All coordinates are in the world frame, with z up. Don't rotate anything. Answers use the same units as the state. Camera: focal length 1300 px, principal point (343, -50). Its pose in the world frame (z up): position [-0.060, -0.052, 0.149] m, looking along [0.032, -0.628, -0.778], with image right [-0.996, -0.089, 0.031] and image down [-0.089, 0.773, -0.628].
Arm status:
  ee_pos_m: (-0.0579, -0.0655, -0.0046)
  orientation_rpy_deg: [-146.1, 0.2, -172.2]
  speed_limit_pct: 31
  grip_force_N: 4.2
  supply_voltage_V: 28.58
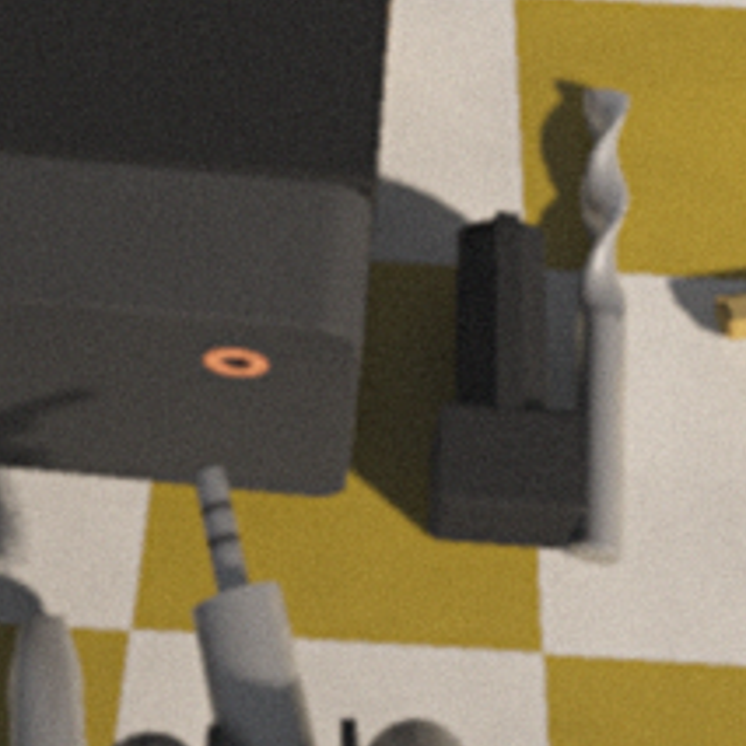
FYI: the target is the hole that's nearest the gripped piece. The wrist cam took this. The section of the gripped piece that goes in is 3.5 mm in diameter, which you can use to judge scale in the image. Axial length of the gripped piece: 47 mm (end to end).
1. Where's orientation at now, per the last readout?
[-146.1, 0.2, -172.2]
